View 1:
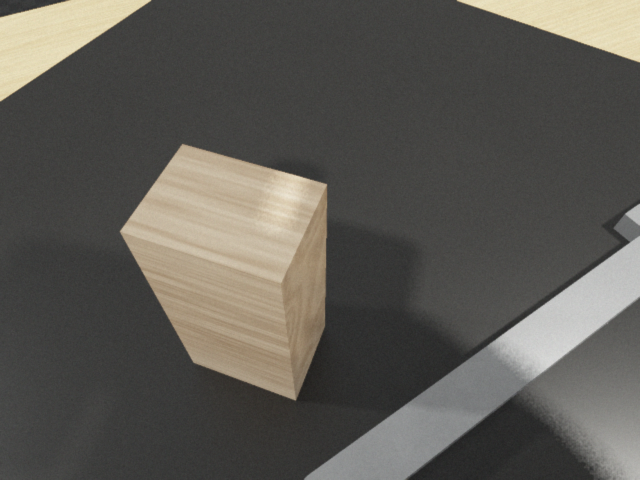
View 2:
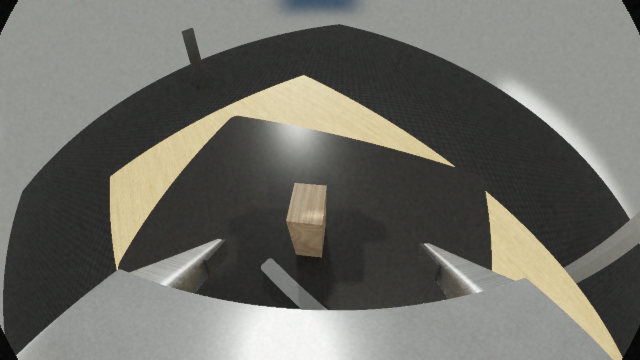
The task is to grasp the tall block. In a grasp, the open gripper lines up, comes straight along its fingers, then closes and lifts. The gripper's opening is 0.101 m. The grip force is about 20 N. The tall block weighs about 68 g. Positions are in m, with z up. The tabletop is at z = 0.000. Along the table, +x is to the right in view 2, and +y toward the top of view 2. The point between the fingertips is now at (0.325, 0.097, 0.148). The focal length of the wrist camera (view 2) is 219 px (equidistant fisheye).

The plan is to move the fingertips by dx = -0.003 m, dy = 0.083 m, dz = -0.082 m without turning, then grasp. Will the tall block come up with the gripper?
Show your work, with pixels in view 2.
Open fingertips: (269, 201) and (367, 203)
Their height above the table: 0.066 m
Way in: clear.
The fingers overlap it by 0.037 m from their tips.
Width at the pads: 0.032 m
Once gripped, the pads press on it about 5° from head-on.
Weight: about 68 g
Center of mass: (309, 224)
The pads can hold that.
Answer: Yes

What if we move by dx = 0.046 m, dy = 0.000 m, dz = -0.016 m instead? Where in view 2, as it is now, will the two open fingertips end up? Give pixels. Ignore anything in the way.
(313, 260) and (468, 251)

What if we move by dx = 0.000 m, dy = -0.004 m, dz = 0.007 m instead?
(221, 249) and (423, 253)

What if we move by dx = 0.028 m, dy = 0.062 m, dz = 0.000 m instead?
(287, 161) and (431, 165)

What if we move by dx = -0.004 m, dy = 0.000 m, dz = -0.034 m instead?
(240, 265) and (393, 269)

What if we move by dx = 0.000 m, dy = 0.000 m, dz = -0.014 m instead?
(236, 255) and (409, 259)

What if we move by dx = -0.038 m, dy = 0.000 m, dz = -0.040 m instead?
(201, 262) and (340, 274)

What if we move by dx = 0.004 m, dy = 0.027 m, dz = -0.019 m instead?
(250, 220) and (403, 222)

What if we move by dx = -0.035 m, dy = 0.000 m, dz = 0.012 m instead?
(166, 232) and (357, 246)
